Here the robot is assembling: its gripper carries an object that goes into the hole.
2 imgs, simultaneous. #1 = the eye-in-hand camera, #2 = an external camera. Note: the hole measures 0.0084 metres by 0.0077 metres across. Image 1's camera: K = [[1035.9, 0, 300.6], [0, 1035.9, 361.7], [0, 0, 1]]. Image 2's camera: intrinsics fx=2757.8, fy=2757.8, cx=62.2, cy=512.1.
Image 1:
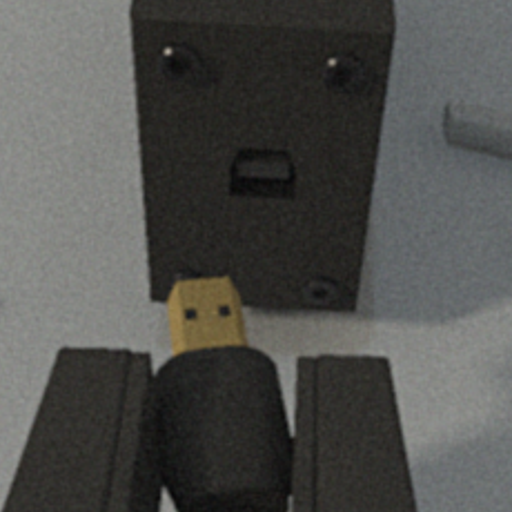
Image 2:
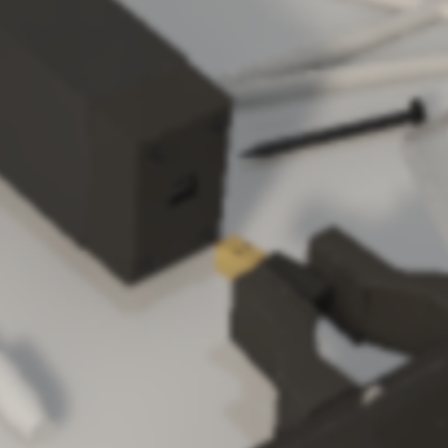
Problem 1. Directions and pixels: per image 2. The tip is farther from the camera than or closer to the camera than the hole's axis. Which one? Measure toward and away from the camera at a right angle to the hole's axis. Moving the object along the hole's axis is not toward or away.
Closer
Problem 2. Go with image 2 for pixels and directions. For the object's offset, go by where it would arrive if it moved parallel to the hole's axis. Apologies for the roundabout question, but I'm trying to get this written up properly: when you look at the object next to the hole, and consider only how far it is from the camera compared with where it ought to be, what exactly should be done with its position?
Move it farther from the camera
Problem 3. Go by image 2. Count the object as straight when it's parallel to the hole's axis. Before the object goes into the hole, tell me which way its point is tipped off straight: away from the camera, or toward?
Toward
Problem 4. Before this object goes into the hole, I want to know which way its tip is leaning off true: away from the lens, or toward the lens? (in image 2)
Toward the lens
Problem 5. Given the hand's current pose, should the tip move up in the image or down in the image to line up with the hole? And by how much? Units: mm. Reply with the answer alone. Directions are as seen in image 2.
4.9 mm up
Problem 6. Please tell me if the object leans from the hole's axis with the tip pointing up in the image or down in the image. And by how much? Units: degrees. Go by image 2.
11° down
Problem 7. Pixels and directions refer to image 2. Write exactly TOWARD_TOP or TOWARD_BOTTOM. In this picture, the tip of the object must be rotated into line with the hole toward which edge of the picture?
TOWARD_TOP
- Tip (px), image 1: x=203, y=303
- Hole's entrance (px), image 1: x=262, y=174
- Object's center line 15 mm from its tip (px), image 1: x=218, y=400
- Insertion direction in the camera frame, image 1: [0.01, -0.75, 0.66]
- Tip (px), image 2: x=224, y=251
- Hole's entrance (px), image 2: x=184, y=189
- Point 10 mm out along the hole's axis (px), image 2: x=210, y=211
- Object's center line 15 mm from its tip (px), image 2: x=273, y=277
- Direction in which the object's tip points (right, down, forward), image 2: [-0.73, -0.46, 0.51]
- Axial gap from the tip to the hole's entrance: 22.4 mm
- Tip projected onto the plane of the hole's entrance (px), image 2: x=165, y=200
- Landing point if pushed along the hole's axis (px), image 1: x=217, y=176
